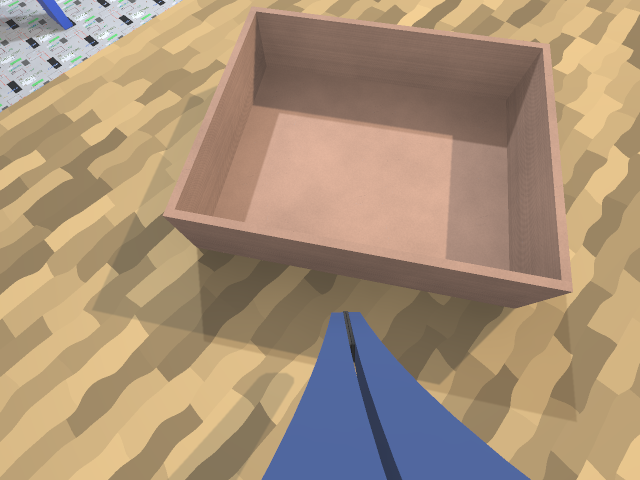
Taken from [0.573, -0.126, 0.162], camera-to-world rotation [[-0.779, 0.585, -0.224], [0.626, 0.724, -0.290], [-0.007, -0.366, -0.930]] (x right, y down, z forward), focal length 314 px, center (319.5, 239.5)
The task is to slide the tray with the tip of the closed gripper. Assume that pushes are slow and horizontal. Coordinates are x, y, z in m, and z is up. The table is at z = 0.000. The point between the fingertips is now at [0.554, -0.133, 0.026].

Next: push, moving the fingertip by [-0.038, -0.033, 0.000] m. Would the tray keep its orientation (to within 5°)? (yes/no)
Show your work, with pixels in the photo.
The push goes from [345, 318] to [361, 213].
In the photo, it goes mostly up.
The center of mass is at [371, 154]. Projected to the push's height, it's at [374, 138].
The push's line passes through the center of mass.
Pushing up, through the center of mass, slides it with almost no turn.
Answer: yes

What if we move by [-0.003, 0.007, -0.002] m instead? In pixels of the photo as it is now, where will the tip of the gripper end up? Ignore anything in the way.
[361, 327]
